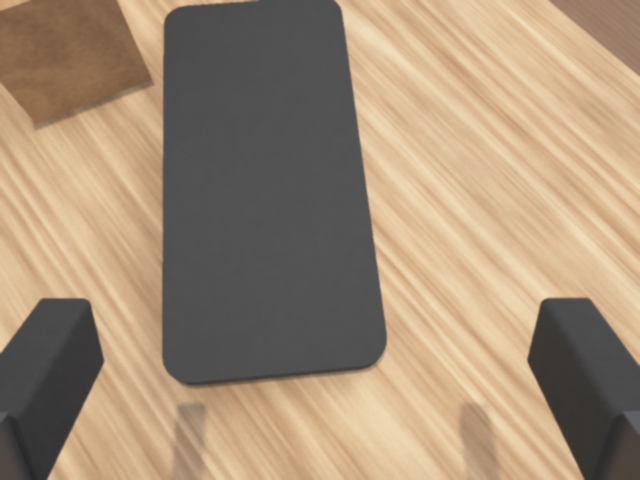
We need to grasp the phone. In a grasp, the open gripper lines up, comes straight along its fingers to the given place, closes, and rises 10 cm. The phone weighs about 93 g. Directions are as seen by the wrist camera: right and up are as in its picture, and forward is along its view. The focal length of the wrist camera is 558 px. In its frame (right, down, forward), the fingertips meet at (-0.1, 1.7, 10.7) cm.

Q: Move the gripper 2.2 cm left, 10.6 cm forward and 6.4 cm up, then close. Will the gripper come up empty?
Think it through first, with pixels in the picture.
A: Open fingertips: (152, 118) and (369, 118)
Their height above the table: 1.6 cm
Way in: clear.
Between the pads: nothing. They close 0.2 cm to the side of it.
Answer: Yes

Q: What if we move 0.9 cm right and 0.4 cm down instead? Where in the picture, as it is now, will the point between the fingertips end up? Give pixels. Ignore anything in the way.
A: (361, 351)

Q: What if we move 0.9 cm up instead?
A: (316, 282)

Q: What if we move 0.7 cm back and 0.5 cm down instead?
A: (315, 363)

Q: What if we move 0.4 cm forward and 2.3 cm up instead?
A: (316, 210)

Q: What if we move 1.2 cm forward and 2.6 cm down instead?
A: (316, 442)

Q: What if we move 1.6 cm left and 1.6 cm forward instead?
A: (244, 319)

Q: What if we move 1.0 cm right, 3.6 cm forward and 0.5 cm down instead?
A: (355, 329)
